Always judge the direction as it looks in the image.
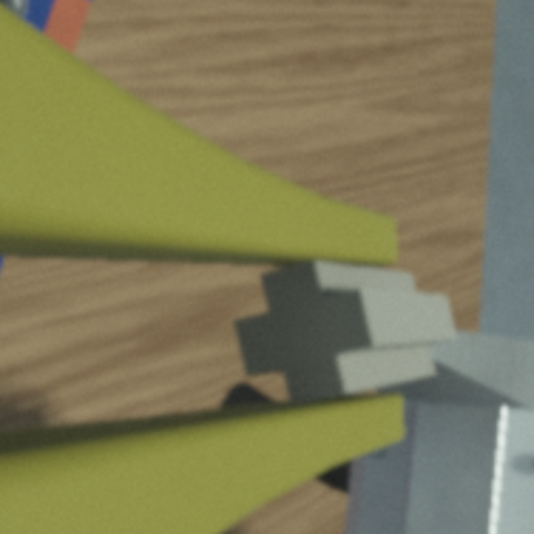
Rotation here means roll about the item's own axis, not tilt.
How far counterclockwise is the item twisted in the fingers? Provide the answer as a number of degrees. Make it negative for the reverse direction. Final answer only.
11
